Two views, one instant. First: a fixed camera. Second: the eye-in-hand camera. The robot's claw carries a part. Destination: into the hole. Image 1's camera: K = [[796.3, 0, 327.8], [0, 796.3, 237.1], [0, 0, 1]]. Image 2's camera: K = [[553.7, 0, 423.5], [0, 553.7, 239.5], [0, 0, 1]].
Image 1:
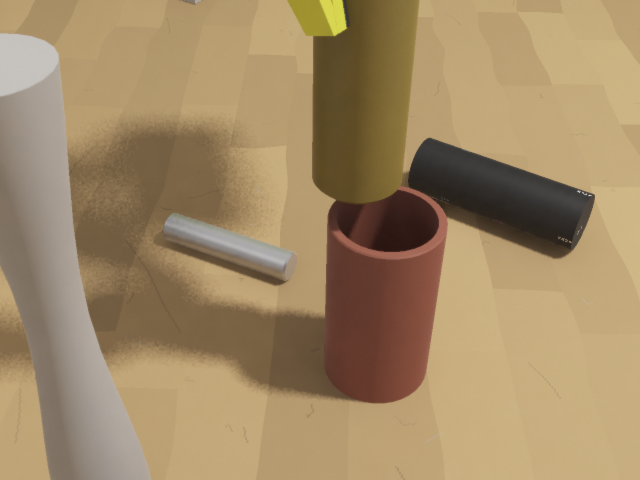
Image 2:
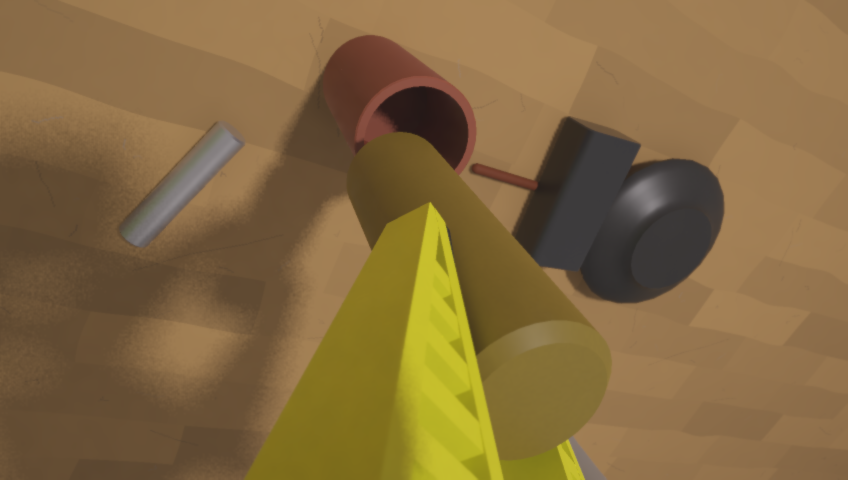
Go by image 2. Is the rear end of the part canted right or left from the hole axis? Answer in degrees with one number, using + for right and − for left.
0
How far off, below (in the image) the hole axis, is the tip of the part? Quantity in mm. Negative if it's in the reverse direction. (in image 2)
6
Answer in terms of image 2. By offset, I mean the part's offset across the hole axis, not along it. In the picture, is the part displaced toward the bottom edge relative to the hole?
Yes
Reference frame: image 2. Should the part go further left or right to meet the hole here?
right
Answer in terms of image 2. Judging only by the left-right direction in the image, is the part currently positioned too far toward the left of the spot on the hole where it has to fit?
Yes
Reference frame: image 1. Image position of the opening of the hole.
(387, 218)
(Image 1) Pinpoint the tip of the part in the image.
(356, 181)
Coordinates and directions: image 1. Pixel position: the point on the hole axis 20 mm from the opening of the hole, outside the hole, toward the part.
(392, 159)
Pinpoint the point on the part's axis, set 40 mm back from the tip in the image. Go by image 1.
(363, 49)
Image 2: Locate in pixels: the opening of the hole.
(417, 140)
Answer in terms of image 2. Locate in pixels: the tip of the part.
(394, 177)
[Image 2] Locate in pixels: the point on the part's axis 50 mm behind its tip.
(461, 284)
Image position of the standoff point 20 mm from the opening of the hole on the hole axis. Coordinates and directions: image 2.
(441, 168)
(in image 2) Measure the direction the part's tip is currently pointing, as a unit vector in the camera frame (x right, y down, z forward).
[-0.29, -0.48, 0.83]
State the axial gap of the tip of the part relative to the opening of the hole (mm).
9 mm
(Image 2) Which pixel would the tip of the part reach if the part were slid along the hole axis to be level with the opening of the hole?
(386, 164)
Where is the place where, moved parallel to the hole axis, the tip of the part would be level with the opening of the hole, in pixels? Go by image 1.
(355, 205)
